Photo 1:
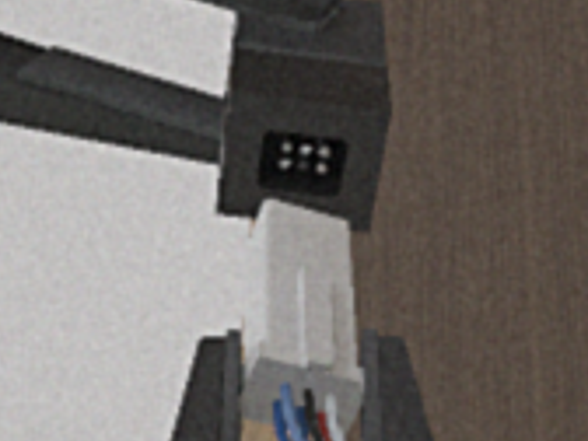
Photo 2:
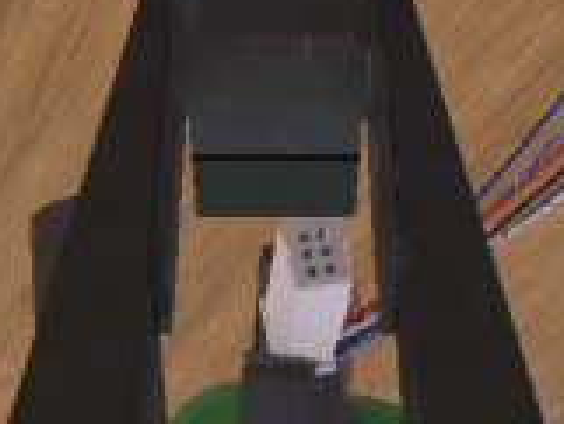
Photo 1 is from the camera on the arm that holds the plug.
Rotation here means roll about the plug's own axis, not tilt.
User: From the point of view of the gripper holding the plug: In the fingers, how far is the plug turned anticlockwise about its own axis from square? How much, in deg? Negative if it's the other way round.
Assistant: -20

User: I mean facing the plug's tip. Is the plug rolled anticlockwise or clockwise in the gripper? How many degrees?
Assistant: 20° anticlockwise
